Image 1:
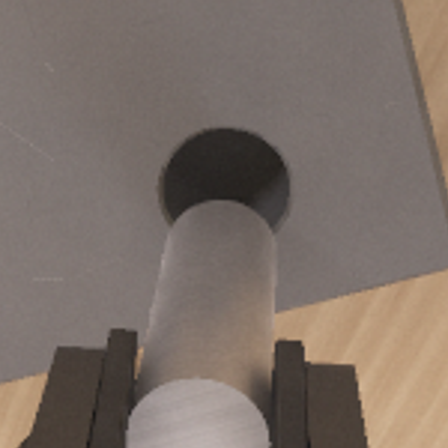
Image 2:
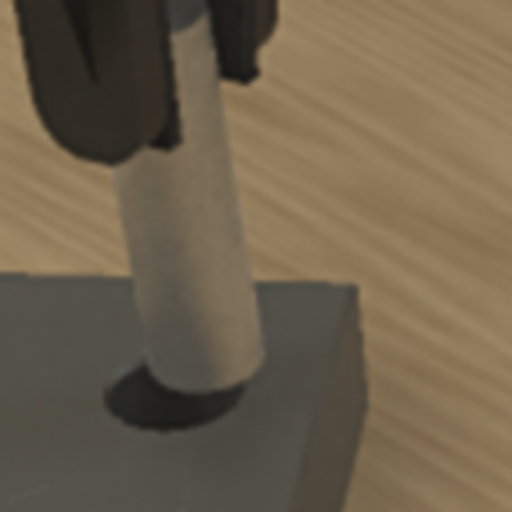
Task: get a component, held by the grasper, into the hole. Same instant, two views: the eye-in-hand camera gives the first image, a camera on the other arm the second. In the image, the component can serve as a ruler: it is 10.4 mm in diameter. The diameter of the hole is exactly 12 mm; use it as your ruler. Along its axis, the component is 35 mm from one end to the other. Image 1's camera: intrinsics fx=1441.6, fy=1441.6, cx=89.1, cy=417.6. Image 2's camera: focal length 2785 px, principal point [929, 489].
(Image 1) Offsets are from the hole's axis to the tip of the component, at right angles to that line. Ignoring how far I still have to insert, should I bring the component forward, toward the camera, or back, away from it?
I should bring it forward.
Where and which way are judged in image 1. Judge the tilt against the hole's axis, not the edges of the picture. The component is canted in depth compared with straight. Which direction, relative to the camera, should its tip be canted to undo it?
Toward the camera
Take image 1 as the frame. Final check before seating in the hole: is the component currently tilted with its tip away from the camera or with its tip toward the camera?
It is tilted with its tip 2° away from the camera.
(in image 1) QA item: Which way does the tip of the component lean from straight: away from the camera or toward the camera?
The tip leans 2° away from the camera.
